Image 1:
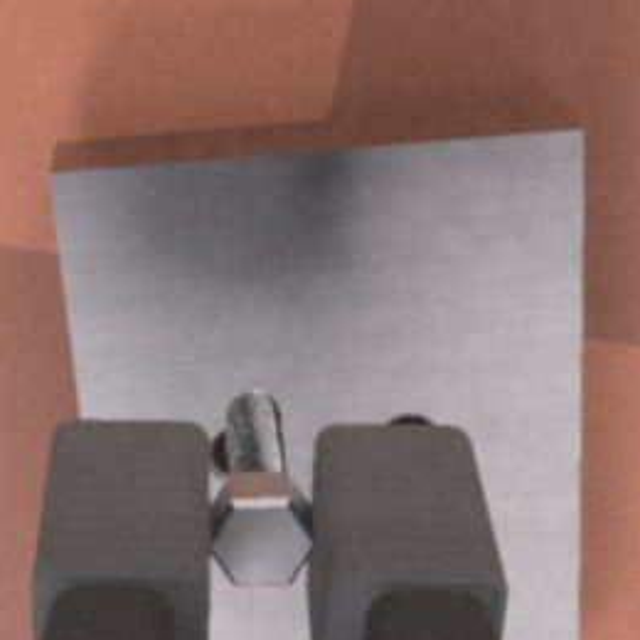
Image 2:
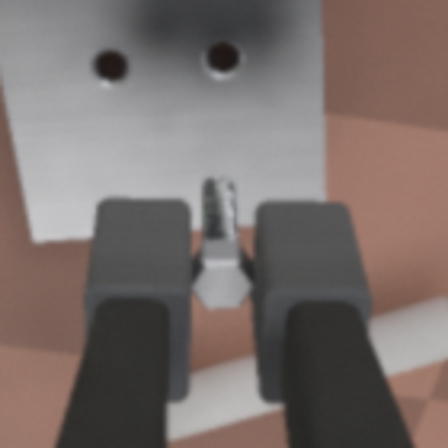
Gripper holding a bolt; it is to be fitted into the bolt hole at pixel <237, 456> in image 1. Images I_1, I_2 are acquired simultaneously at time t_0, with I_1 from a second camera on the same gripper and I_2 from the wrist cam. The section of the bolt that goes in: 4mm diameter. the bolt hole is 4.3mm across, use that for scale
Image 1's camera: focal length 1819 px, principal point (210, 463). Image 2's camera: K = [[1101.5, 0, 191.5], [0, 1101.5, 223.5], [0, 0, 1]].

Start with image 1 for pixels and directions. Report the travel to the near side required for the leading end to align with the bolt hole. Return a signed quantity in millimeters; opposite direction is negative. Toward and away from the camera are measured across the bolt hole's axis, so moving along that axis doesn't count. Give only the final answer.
-10.2

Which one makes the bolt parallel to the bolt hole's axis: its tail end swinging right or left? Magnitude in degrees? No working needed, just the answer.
0°

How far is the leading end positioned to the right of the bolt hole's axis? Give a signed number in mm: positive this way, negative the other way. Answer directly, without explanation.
1.3

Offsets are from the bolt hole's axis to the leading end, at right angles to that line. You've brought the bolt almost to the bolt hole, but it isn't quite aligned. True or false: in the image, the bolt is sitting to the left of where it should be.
False
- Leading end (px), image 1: (253, 414)
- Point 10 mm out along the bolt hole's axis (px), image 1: (239, 518)
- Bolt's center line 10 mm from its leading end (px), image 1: (257, 479)
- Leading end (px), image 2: (217, 188)
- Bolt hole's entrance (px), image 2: (222, 59)
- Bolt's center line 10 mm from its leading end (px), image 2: (220, 237)
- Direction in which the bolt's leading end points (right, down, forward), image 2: [0.00, -0.57, 0.82]
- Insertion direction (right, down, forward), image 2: [-0.01, -0.56, 0.83]
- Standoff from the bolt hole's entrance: 13.1 mm
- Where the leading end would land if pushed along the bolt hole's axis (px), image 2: (215, 133)
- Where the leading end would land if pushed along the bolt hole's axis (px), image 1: (249, 338)
